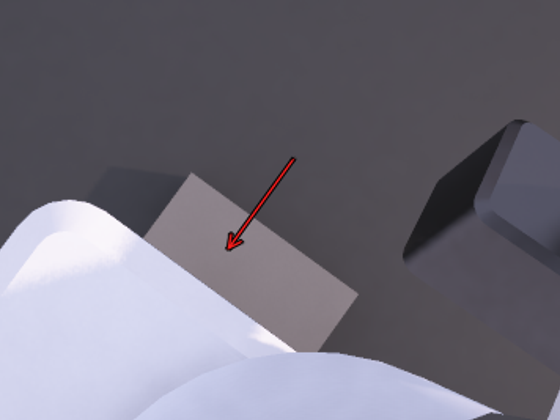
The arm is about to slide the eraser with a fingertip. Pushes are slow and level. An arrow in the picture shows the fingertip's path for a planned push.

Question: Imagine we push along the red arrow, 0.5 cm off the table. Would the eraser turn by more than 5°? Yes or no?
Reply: Yes

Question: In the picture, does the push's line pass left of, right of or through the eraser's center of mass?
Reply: Left of it

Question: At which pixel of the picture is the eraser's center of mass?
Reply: (248, 266)

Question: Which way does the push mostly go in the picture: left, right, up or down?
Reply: down
